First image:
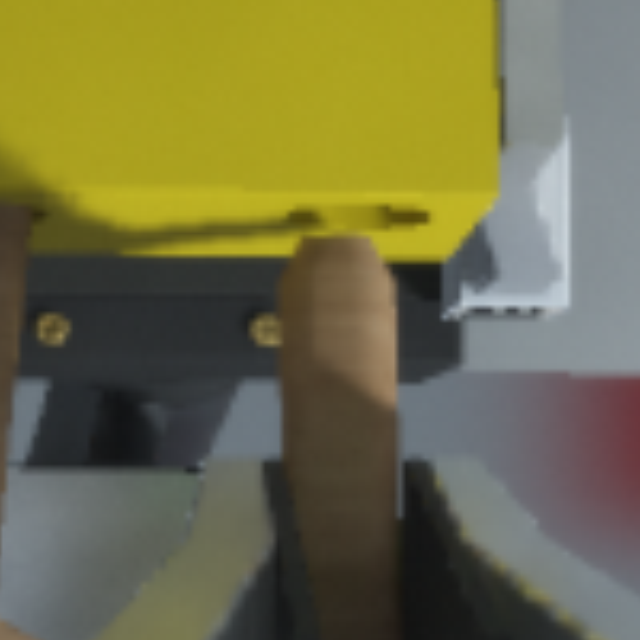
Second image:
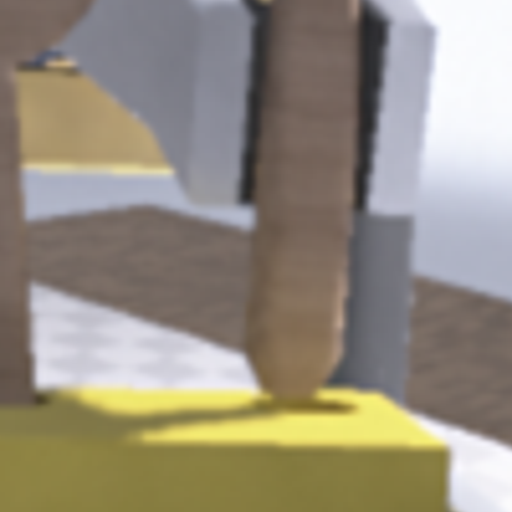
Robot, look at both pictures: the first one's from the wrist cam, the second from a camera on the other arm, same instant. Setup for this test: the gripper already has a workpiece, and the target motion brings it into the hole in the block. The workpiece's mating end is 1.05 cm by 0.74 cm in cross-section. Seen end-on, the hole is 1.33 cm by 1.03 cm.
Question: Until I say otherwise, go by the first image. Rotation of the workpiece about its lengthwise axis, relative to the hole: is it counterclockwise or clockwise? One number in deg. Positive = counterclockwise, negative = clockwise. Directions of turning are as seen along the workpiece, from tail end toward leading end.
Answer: 8
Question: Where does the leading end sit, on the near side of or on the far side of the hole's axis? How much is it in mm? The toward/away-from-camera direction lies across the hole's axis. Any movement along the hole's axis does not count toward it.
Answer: Far side, 1.5 mm
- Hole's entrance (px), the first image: [358, 217]
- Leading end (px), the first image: [334, 239]
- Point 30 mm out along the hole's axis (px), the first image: [358, 558]
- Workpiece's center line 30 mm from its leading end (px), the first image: [342, 576]
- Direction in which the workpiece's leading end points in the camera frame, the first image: [-0.02, -1.00, 0.05]
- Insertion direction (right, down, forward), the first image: [0.01, -1.00, 0.07]
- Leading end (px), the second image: [287, 392]
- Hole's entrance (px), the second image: [301, 405]
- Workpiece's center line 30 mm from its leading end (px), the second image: [309, 111]
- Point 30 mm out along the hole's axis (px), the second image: [313, 127]
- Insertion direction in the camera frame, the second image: [-0.01, 0.98, 0.22]
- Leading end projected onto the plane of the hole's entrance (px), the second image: [286, 407]
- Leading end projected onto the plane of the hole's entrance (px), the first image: [334, 221]
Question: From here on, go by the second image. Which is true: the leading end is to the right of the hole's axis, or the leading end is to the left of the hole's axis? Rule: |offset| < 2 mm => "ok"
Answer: ok
